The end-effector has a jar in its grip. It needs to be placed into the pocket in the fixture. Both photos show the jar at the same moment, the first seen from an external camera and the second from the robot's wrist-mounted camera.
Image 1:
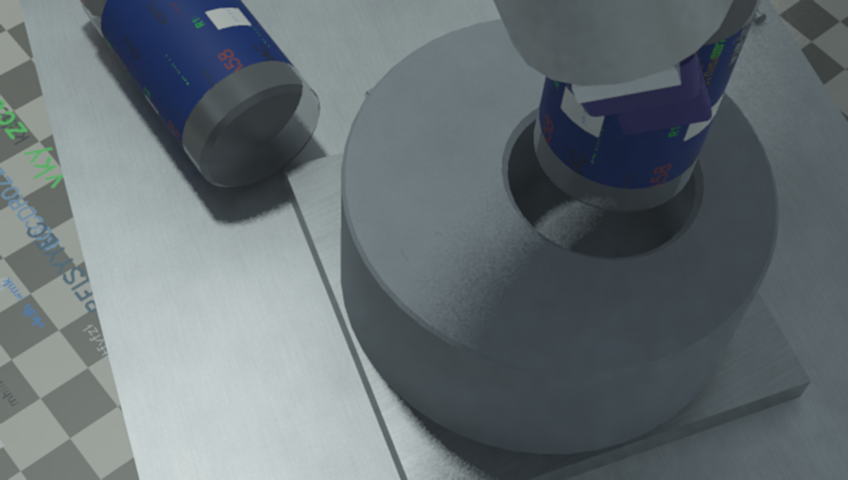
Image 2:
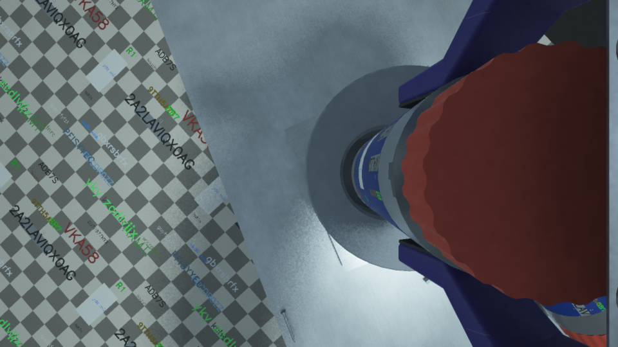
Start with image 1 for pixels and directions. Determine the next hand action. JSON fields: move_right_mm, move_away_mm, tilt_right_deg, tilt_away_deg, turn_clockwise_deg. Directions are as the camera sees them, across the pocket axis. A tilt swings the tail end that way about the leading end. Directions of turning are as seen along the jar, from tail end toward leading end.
{"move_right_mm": -0.8, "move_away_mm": -0.9, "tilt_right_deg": 0, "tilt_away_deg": 0, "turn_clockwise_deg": 0}
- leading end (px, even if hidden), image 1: (613, 148)
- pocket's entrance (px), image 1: (602, 173)
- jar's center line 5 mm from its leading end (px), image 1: (616, 138)
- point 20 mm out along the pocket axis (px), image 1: (614, 133)
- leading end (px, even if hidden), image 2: (391, 173)
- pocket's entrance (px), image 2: (388, 172)
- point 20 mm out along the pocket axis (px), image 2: (397, 172)
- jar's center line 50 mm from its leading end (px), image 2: (427, 173)
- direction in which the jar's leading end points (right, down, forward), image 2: [0.05, 0.00, 1.00]
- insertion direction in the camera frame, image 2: [0.05, 0.00, 1.00]
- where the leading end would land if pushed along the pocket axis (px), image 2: (386, 173)
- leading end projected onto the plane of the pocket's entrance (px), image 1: (606, 172)
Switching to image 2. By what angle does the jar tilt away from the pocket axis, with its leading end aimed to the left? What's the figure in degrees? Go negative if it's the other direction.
0
